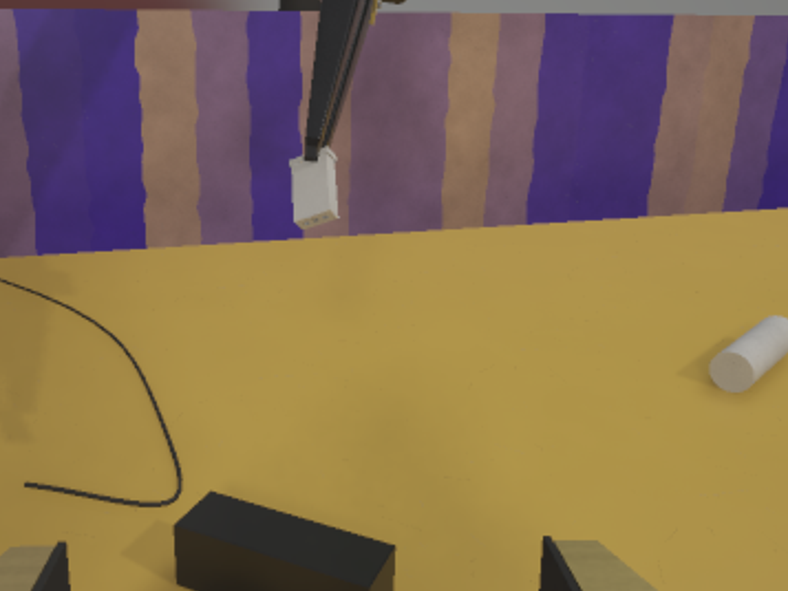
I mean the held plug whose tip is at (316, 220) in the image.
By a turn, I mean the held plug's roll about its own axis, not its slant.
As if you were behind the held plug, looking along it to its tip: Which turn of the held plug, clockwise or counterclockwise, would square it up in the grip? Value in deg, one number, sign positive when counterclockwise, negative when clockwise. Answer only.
31
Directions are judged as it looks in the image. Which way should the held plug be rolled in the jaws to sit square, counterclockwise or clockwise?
clockwise
